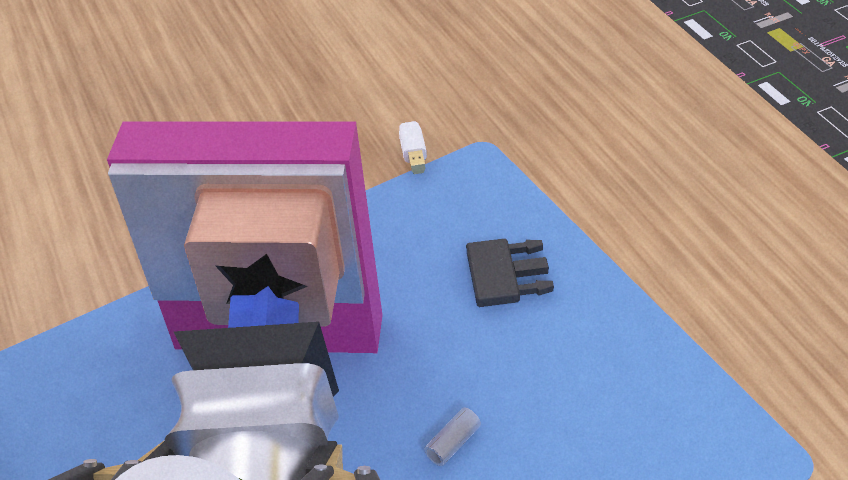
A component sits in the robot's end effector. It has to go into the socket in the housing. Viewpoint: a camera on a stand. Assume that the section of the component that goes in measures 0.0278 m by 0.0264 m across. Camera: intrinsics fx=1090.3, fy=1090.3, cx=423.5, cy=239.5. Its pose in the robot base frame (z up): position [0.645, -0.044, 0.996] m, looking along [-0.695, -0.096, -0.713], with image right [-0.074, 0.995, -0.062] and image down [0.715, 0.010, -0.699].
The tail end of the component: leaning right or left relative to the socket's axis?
right

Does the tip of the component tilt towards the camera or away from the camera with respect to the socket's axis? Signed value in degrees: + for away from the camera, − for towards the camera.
-6

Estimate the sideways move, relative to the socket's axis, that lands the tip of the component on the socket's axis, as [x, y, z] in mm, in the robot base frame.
[0.0, -1.7, 5.9]

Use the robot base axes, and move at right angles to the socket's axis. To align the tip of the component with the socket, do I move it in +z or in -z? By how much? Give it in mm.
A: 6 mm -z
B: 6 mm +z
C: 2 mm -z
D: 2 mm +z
B

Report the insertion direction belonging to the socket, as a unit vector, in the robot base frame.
[-1.00, 0.00, 0.00]

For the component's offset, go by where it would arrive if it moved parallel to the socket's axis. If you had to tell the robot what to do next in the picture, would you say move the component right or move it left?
I'd say move it left.

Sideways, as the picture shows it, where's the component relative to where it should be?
Too far right

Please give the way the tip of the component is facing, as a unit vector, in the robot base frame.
[-0.98, -0.10, 0.15]

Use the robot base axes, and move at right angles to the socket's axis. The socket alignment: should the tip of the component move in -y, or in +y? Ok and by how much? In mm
-y, 2 mm

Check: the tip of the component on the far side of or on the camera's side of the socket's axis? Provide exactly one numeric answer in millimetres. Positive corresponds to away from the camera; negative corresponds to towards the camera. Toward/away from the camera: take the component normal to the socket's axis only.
5
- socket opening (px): (259, 285)
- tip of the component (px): (263, 304)
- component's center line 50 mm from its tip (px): (257, 414)
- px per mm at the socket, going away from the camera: 1.6
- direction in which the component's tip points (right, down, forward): [-0.03, -0.81, 0.59]
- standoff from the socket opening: 5 mm
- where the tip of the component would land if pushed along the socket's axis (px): (265, 295)
